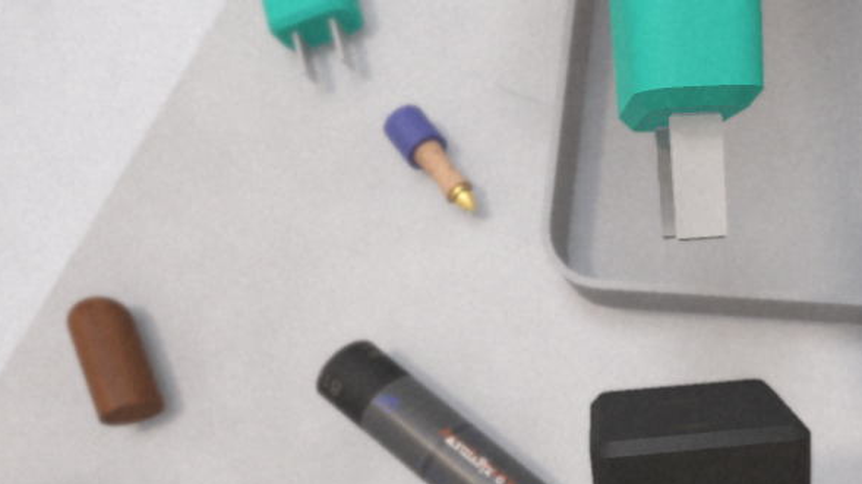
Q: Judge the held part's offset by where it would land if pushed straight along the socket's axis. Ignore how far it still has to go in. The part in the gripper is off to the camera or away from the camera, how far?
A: To the camera, 6 mm.

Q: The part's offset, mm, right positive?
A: 3 mm

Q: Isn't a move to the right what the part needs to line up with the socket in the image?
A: No

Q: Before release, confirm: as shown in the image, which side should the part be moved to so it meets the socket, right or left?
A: Left

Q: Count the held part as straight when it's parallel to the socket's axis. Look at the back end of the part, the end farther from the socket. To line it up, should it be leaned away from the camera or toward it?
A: Toward it

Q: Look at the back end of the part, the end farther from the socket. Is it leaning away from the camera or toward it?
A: Away
